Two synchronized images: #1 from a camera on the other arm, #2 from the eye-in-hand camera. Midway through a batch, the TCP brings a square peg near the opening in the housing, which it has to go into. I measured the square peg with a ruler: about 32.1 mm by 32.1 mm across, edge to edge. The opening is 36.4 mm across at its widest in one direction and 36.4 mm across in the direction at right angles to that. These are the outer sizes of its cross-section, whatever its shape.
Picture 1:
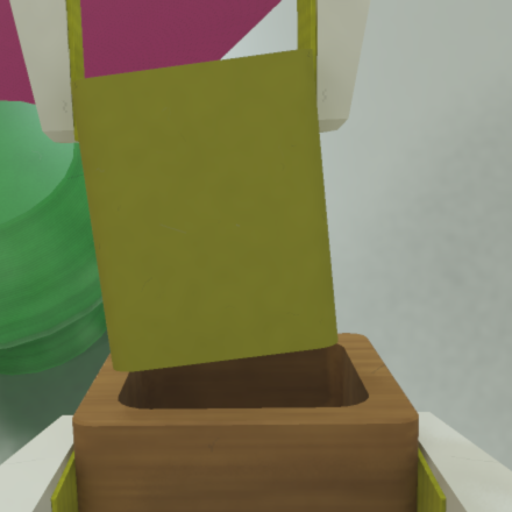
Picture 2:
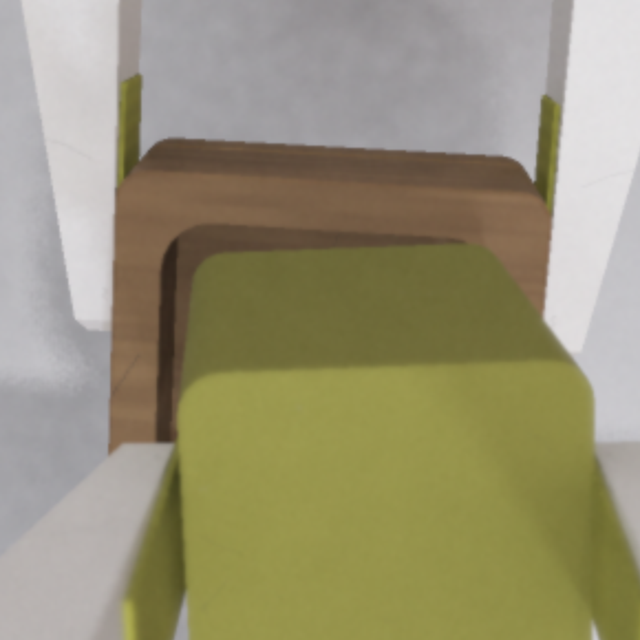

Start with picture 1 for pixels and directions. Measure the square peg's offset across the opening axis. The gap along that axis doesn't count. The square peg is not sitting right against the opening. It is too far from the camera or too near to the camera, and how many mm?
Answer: Too near to the camera, by 2.0 mm.

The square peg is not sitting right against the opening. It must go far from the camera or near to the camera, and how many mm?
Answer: Far from the camera, by 2.0 mm.

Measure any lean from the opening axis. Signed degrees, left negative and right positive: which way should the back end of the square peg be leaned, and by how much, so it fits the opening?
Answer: +5°

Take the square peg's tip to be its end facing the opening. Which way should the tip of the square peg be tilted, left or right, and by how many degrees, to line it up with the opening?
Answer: Left, 5 degrees

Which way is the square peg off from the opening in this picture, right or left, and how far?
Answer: Left, 3.2 mm

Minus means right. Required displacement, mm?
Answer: -3.2 mm
